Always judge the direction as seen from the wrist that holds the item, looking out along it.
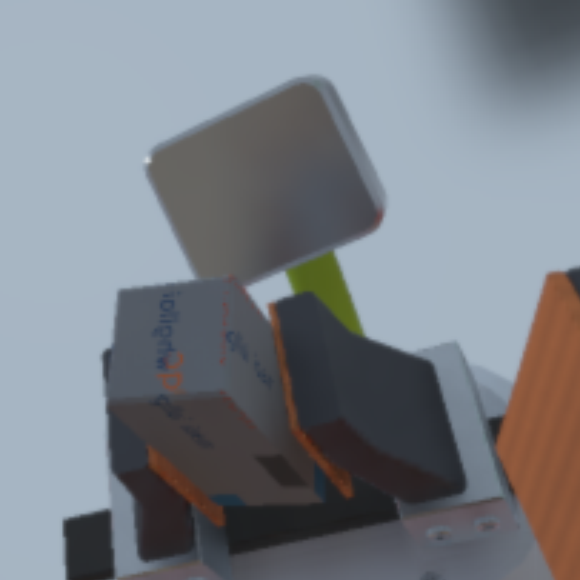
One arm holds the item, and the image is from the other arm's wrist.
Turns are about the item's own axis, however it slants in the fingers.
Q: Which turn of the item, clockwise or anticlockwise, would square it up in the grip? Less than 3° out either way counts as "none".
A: clockwise
